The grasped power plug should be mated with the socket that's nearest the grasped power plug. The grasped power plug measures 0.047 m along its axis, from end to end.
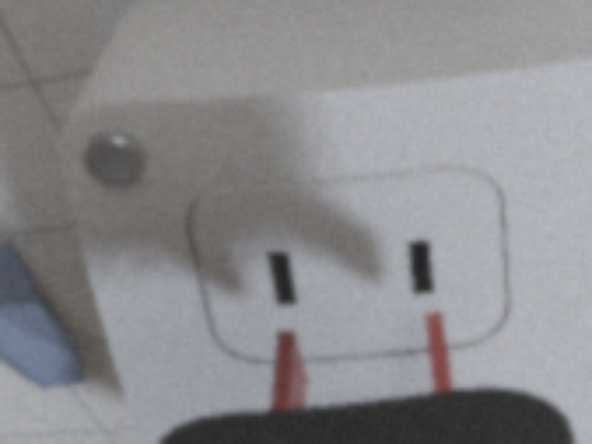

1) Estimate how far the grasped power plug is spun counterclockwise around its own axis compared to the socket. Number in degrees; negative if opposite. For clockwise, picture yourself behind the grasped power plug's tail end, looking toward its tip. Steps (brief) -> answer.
Across its tip, its midline runs from [284, 352] to [445, 333]
Matched to the socket, that would run from [283, 349] to [446, 336]
So it's rolled about 3° counterclockwise
Answer: +3
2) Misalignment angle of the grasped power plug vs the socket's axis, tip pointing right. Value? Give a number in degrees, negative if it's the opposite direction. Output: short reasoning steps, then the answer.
Tip at [364, 344]
10 mm back along its center line: [367, 420]
If it were straight, that would be at [367, 421]
The difference has a component of 0.1 px left
At about 12.72 px/mm, that's 0.1 / 12.72 = 0.0 mm
Its tail end leans asin(0.0 / 10) = 0° that way
Answer: 0
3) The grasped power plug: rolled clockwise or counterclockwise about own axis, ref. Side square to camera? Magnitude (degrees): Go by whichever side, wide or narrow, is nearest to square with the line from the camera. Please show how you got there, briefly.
Across its tip, its midline runs from [284, 352] to [445, 333]
Square to the camera, that would run from [283, 345] to [446, 340]
So it's rolled about 8° counterclockwise
Answer: 8° counterclockwise
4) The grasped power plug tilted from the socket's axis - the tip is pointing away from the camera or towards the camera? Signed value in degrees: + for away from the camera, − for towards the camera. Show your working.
Tip at [364, 344]
10 mm back along its center line: [367, 420]
If it were straight, that would be at [367, 421]
The difference has a component of 0.6 px towards the camera
At about 7.74 px/mm, that's 0.6 / 7.74 = 0.1 mm
Its tail end leans asin(0.1 / 10) = 1° that way, so its tip points away from the camera
Answer: +1
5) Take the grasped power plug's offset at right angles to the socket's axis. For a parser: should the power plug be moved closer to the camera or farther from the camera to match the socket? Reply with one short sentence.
It should be moved closer to the camera.
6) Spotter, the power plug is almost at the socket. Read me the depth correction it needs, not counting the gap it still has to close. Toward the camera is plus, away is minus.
+3.1 mm
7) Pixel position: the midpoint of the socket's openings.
[351, 274]
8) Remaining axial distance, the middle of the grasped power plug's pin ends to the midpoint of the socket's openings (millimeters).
6.8 mm
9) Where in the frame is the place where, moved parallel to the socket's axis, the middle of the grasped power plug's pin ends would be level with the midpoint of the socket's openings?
[363, 298]
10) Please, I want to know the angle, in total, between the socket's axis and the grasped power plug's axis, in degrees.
0
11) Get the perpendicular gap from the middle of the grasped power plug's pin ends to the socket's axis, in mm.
3.3
